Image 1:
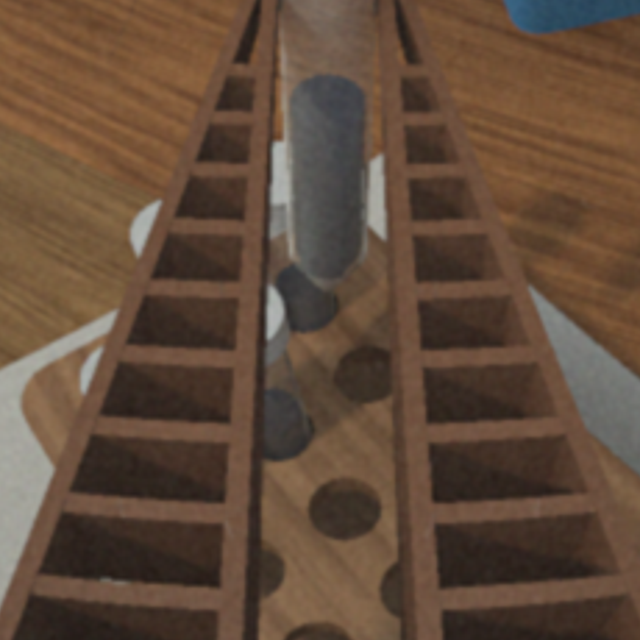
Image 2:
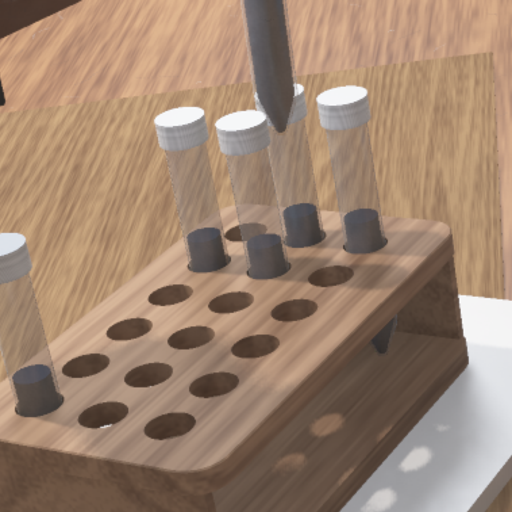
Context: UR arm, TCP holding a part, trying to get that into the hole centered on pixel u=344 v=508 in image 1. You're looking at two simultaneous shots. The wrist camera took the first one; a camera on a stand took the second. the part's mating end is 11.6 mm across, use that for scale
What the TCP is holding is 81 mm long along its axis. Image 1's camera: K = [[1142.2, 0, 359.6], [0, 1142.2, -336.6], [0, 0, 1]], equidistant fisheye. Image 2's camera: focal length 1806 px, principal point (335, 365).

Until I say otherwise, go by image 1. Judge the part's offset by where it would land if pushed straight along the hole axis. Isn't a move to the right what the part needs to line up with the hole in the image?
No
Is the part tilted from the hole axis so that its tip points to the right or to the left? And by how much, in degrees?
6° left
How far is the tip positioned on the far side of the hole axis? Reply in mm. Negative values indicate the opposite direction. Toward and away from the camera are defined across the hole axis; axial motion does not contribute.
22
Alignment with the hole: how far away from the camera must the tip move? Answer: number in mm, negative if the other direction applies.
-22
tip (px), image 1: (328, 283)
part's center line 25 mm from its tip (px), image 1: (327, 191)
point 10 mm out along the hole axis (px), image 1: (339, 488)
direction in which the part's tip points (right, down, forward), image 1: [-0.02, 0.89, 0.45]
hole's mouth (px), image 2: (231, 302)
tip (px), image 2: (281, 133)
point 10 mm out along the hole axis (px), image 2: (224, 269)
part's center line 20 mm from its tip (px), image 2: (272, 64)
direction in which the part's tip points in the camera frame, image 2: [0.11, 0.82, 0.56]
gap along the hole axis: 44 mm
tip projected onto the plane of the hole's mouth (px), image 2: (307, 279)
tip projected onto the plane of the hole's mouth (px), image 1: (353, 401)
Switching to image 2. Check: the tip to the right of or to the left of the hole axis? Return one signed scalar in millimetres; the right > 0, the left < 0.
22
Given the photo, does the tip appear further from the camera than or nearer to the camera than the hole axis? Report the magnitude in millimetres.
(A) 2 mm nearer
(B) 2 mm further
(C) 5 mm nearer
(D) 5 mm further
D
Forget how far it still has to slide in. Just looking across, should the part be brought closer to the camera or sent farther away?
closer
